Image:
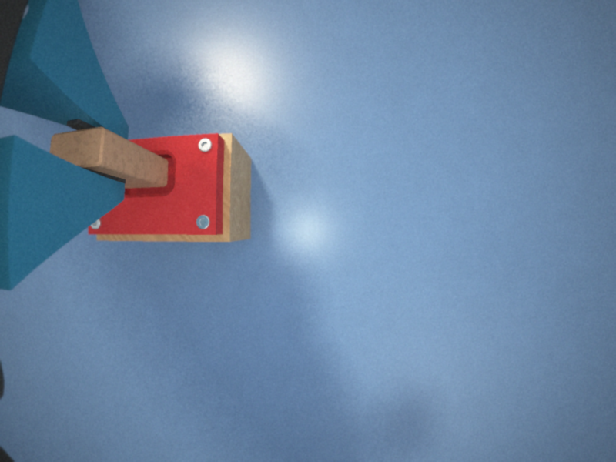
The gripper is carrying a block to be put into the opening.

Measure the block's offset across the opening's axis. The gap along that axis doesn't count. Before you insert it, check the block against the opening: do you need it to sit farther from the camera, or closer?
Farther
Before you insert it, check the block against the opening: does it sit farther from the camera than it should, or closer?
Closer
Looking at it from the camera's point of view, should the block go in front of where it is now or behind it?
behind
